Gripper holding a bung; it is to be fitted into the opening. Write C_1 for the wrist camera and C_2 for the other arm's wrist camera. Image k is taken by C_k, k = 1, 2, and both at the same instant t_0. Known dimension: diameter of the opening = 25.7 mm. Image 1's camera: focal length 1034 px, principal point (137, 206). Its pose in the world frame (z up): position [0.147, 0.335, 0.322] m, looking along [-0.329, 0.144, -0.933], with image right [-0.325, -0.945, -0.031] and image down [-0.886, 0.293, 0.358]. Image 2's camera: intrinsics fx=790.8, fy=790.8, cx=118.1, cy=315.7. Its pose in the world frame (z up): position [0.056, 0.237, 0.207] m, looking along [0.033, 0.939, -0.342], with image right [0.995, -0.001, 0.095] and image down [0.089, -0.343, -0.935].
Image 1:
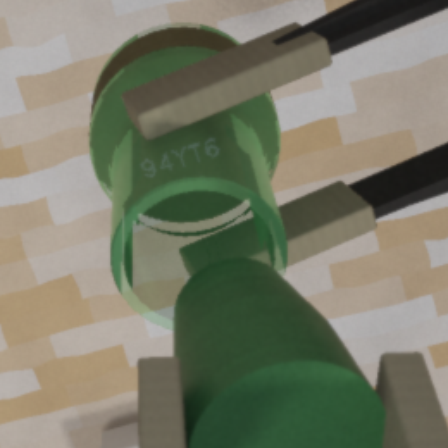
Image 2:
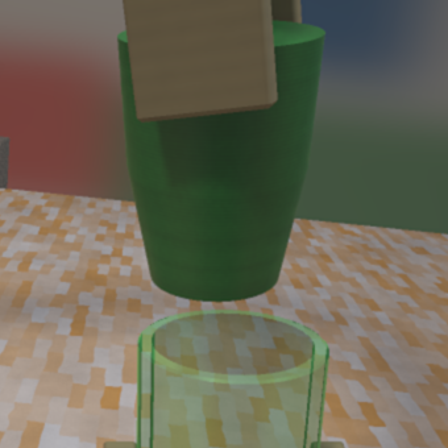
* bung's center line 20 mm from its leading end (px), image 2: (217, 140)
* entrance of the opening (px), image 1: (199, 259)
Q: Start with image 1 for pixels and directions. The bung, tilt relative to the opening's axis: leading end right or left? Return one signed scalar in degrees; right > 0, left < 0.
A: -7.2
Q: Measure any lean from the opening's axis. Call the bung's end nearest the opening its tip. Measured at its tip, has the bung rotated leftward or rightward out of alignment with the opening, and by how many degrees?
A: Leftward, 7.2°
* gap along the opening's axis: 12 mm
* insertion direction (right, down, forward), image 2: [0.00, 0.94, 0.35]
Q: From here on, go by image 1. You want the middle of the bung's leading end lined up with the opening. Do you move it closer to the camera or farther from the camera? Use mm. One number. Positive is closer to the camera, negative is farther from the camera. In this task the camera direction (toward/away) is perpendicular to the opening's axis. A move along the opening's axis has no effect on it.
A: +3
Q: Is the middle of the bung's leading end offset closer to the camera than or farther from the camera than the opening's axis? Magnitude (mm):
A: farther, 3 mm
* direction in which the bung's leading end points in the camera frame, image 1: [-0.13, -0.43, 0.89]
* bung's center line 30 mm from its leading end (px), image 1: (281, 427)
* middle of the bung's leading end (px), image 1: (232, 310)
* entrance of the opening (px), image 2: (232, 341)
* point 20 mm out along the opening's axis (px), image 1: (207, 323)
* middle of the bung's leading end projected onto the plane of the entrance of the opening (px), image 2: (210, 350)
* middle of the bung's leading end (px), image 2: (213, 273)
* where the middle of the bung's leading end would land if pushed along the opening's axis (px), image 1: (226, 271)
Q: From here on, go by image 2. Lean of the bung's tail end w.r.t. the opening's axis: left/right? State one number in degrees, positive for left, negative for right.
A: +0.9
